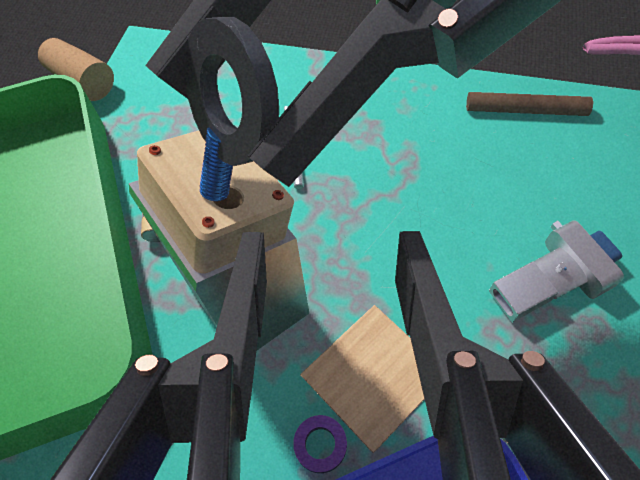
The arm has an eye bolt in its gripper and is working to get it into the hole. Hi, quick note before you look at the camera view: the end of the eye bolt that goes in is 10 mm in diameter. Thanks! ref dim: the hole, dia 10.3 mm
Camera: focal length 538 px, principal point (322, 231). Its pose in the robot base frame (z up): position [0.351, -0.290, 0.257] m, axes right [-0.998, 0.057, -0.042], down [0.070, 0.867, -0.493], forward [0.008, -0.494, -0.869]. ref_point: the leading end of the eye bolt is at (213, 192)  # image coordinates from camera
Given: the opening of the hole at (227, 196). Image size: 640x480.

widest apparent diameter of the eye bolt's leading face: 29 px
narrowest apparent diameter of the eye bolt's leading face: 19 px
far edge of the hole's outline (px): (228, 186)
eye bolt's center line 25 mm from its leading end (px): (223, 132)
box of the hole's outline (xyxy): [212, 185, 242, 208]
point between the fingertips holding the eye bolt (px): (217, 126)
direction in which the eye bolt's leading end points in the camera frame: [-0.25, 0.68, 0.69]
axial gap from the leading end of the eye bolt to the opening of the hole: 0.5 mm
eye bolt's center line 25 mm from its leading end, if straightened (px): (219, 135)
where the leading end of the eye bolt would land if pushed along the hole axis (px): (213, 193)

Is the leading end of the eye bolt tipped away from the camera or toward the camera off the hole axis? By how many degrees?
4° toward

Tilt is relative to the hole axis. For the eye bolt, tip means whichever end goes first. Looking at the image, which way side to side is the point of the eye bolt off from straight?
Left

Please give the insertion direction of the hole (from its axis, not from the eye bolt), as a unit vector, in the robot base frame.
[0.26, 0.17, -0.95]

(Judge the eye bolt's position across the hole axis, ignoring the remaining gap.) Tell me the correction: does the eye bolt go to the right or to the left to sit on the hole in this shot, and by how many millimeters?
To the right, 4.7 millimeters

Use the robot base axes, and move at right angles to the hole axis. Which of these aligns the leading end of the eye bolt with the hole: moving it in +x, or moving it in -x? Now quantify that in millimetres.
4.5 mm -x

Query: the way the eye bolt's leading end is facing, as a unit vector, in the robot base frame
[0.30, 0.24, -0.92]

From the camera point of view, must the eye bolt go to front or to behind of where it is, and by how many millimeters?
To front, 1.0 mm

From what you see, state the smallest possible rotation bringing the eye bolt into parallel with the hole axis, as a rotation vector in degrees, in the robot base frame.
[-4, 3, -1]
